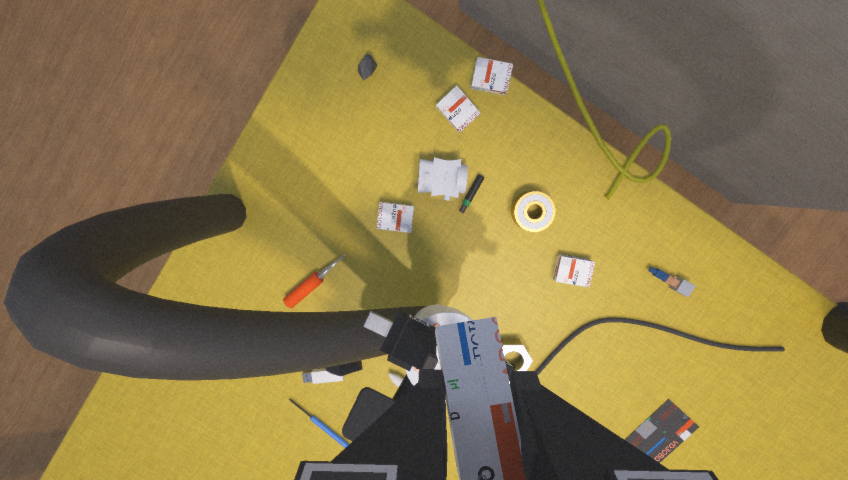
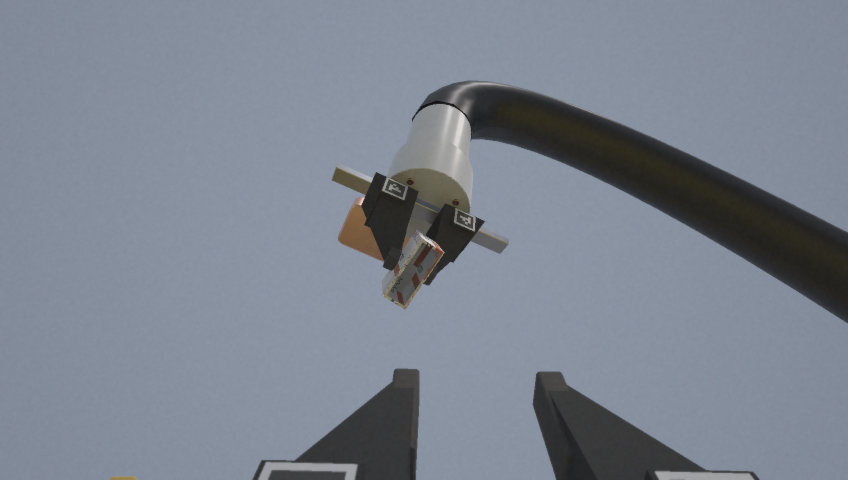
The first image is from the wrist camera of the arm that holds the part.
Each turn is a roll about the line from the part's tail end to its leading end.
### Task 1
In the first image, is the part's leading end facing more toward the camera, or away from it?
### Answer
Away

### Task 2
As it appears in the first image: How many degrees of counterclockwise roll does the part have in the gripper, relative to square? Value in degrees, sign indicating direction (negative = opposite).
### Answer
10
